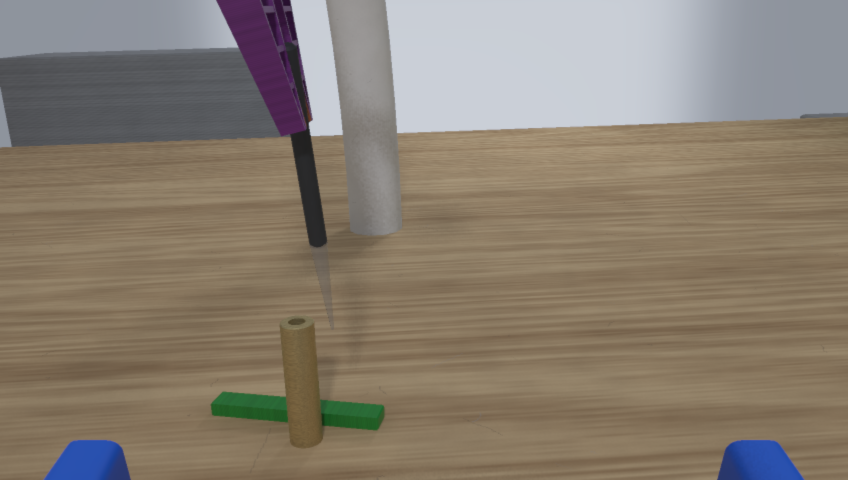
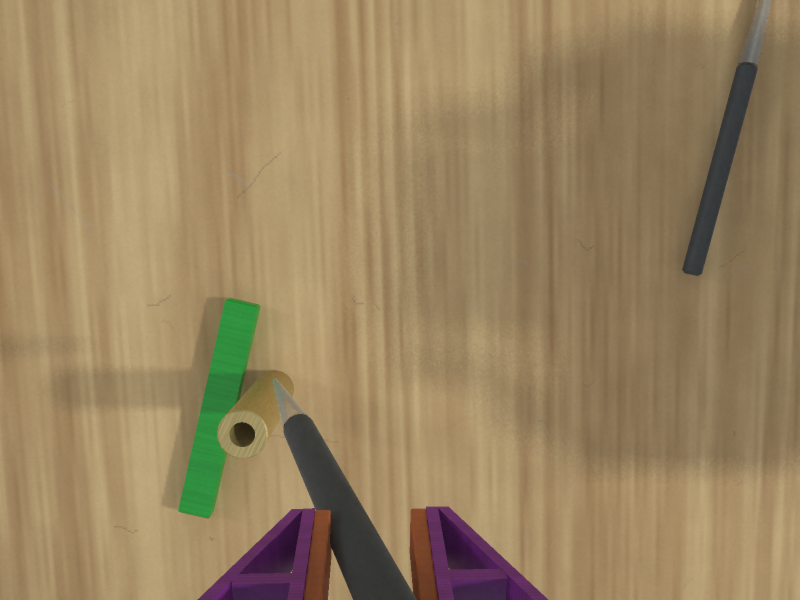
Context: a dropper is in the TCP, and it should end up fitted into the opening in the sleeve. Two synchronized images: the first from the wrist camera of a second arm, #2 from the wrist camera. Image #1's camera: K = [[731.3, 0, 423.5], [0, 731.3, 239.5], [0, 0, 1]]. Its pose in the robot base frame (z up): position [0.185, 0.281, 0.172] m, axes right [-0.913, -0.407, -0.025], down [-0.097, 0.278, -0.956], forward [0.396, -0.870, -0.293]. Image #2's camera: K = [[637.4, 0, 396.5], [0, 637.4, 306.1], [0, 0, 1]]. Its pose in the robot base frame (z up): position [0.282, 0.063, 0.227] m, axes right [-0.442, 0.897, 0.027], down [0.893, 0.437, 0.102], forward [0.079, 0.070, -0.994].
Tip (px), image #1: [332, 328]
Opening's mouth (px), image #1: [296, 321]
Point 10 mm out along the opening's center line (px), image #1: [294, 298]
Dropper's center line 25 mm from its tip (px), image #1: [324, 277]
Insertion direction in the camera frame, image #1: [0.03, 0.96, 0.29]
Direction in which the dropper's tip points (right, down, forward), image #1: [0.06, 0.83, 0.55]
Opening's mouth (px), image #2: [242, 434]
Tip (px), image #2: [274, 380]
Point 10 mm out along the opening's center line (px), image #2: [234, 446]
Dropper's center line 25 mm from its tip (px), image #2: [288, 406]
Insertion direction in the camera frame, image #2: [-0.03, -0.10, 0.99]
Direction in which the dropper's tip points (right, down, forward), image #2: [-0.31, -0.14, 0.94]
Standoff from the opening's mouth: 0.3 mm
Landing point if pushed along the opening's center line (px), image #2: [275, 380]
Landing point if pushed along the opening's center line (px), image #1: [332, 329]
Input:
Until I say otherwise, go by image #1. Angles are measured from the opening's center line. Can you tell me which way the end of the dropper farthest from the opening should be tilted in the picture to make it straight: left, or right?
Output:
Right
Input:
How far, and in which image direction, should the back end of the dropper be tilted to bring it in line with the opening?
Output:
5° to the right
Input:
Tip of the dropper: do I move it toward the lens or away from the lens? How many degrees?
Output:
Toward the lens, 16°
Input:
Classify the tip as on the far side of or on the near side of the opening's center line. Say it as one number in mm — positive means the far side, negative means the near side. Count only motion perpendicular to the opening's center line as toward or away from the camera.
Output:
-11.3
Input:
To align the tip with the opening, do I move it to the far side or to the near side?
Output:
Far side
